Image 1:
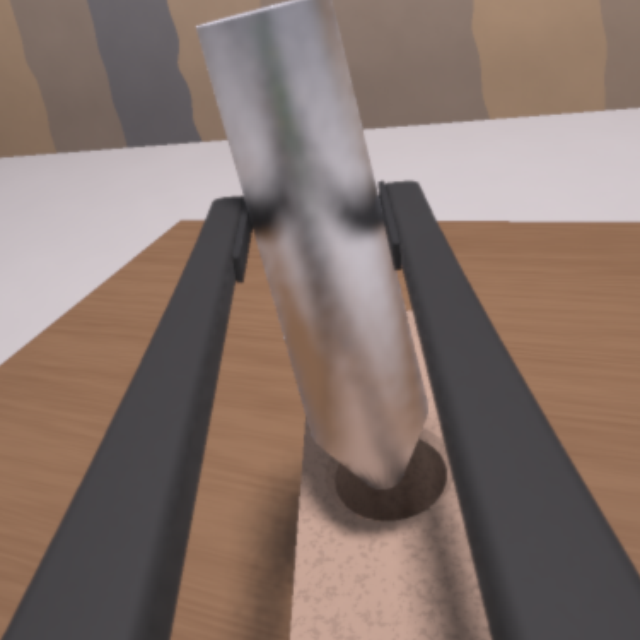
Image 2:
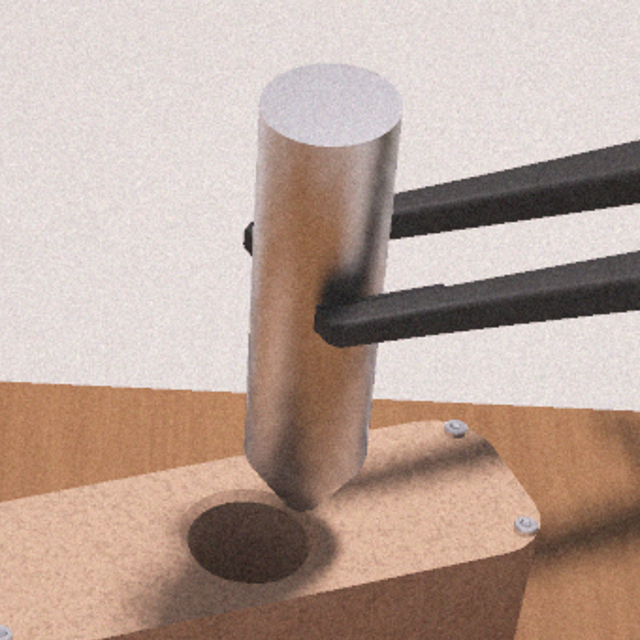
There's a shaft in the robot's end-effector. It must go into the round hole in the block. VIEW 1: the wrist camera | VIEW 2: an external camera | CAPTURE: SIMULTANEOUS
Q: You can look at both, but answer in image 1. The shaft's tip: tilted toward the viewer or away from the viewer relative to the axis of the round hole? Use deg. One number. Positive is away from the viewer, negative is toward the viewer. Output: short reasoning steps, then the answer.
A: If it were straight, the shaft would be seen about 47° from end-on
It's seen about 51° from end-on
Its top leans 51 - 47 = 4° away from the viewer, so its tip points toward the viewer
=> -4
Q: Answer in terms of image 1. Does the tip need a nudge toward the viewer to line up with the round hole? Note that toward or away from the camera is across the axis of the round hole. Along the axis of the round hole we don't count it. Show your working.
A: Image 1: tip at (384, 475), round hole at (389, 468)
Image 2: tip at (301, 498), round hole at (249, 535)
Let g be the gap along the axis, d the offset away from image 1's camera, and s the offset to the right in image 1
s ≈ -1.3 mm
In image 1 it looks -1.3 mm out along the axis: 0.74 g + 0.68 d = -1.3
In image 2 it looks 8.5 mm out along the axis: 0.74 g - 0.33 d + 0.58 s = 8.5
Solving: g = 7.8 mm, d = -10.4 mm
=> No
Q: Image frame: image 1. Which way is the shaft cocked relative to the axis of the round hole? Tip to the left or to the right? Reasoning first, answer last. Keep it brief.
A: Tip at (384, 475)
50 mm back along its center line: (325, 250)
If it were straight, that would be at (342, 255)
The difference has a component of 15.7 px to the left
At about 5.42 px/mm, that's 15.7 / 5.42 = 2.9 mm
Its top leans asin(2.9 / 50) = 3° that way, so its tip points to the right
=> Right
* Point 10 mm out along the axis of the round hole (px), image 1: (381, 430)
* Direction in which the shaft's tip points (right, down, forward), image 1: [0.25, 0.94, 0.22]
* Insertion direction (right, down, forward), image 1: [0.19, 0.94, 0.29]
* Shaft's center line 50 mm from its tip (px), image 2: (315, 310)
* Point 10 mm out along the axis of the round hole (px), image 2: (252, 498)
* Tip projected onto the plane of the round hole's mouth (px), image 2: (297, 526)
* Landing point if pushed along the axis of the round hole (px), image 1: (390, 506)
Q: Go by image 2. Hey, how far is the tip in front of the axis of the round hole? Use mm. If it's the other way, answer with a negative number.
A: -4.2
